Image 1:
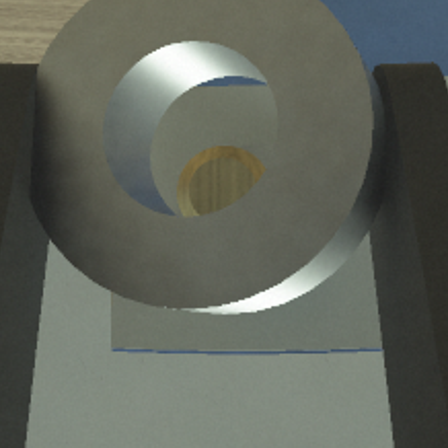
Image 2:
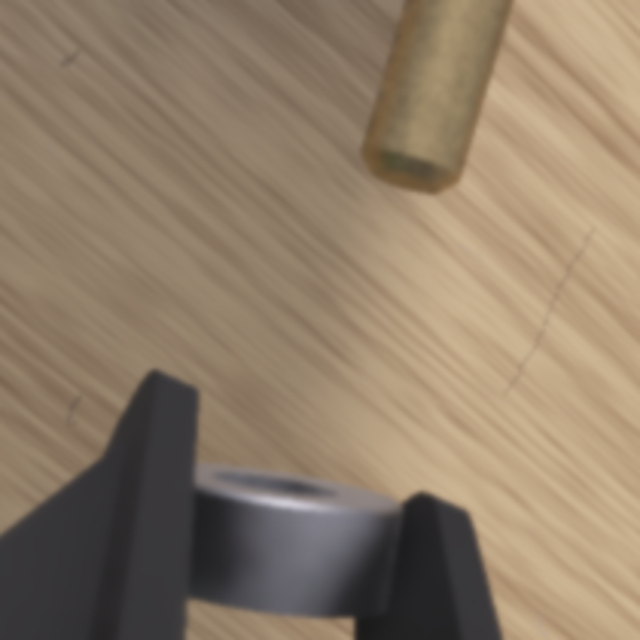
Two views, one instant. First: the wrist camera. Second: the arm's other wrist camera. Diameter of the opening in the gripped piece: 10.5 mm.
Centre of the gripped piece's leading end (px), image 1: [227, 153]
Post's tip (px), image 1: [222, 190]
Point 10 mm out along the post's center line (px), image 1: [208, 179]
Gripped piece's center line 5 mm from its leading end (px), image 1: [205, 138]
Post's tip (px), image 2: [405, 182]
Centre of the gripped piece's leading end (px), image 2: [273, 484]
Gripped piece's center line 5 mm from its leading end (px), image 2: [264, 544]
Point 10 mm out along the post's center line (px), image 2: [370, 300]
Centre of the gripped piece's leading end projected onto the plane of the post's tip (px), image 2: [367, 168]
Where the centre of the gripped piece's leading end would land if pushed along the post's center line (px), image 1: [260, 188]
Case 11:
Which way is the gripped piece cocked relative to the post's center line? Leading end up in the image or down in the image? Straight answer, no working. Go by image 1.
Down
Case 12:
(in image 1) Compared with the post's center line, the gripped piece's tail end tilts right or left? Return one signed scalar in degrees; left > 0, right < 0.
9
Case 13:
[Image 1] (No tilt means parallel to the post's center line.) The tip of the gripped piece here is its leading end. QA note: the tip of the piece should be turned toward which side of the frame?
Left
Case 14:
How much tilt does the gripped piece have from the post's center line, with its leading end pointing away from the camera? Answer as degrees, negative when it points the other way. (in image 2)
-6
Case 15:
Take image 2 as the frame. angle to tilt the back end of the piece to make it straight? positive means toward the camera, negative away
+6°
